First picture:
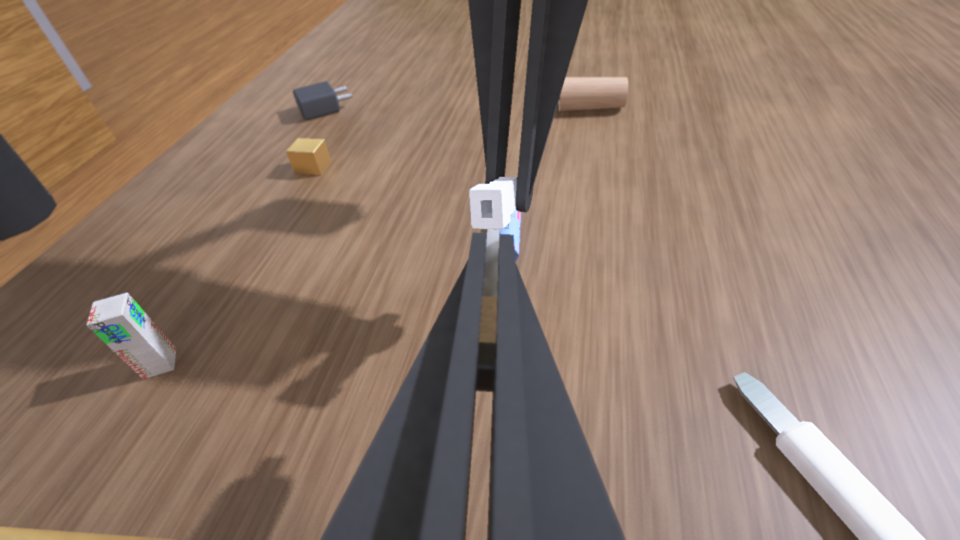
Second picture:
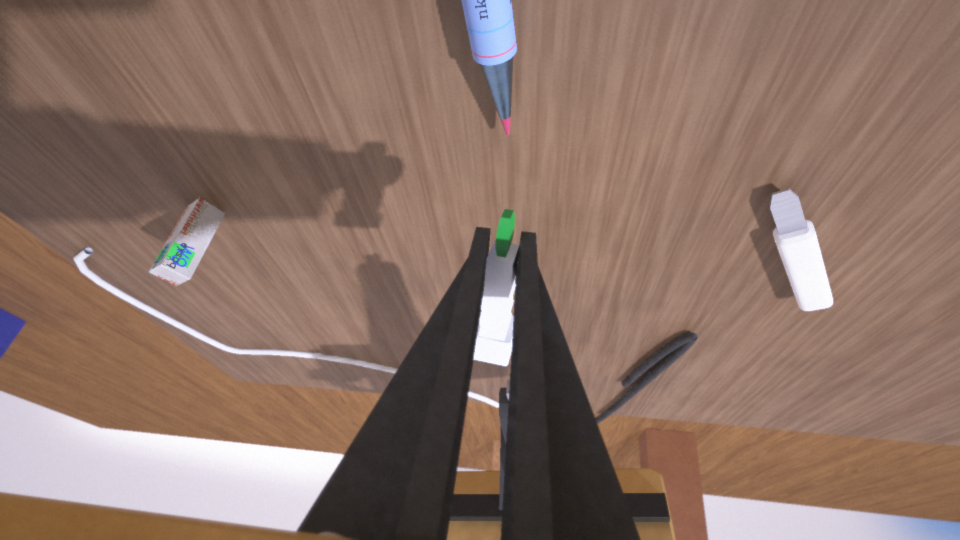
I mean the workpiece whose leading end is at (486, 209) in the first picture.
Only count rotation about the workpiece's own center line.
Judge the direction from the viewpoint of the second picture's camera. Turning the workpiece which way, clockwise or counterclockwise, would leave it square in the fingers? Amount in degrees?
counterclockwise, 8 degrees
